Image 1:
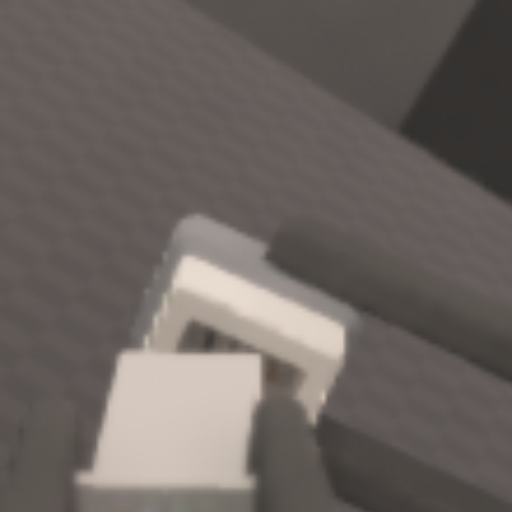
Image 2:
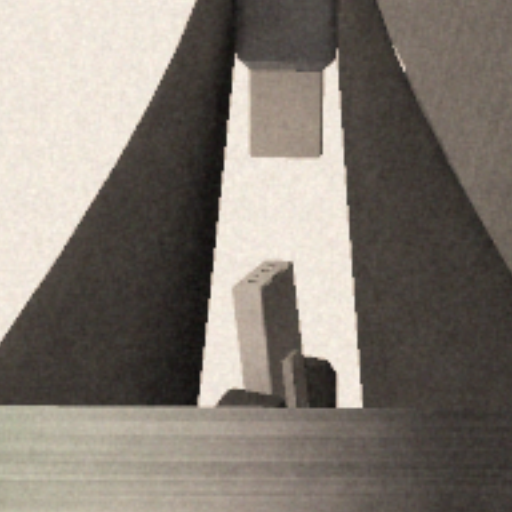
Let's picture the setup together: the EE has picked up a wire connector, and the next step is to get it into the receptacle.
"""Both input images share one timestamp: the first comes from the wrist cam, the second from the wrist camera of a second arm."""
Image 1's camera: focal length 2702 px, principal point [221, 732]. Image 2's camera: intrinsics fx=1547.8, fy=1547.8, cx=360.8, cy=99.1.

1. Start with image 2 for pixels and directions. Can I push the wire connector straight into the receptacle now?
Not yet. Swing the wire connector's back end 7.1 degrees to the left and 3.0 degrees further from the camera, pivoting on its leading end. Roll it 24.2 degrees clockwise, as seen from its back end. Move the wire connector 2.8 mm to the right and 4.3 mm nearer to the camera. Then push it straight in.
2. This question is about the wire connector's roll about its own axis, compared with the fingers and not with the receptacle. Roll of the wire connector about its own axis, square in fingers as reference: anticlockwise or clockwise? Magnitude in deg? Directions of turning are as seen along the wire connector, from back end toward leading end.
anticlockwise, 0.5 degrees
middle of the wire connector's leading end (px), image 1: [190, 378]
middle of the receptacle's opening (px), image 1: [238, 368]
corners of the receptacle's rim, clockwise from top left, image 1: [189, 317], [308, 371], [285, 419], [167, 365]
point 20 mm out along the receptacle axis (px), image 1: [225, 430]
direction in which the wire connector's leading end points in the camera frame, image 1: [0.06, -0.49, 0.87]
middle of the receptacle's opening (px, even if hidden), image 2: [284, 139]
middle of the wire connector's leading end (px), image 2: [262, 273]
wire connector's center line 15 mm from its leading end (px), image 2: [274, 374]
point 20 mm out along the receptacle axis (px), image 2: [282, 281]
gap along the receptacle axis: 20.7 mm
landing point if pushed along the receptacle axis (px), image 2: [264, 129]
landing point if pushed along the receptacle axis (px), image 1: [206, 319]
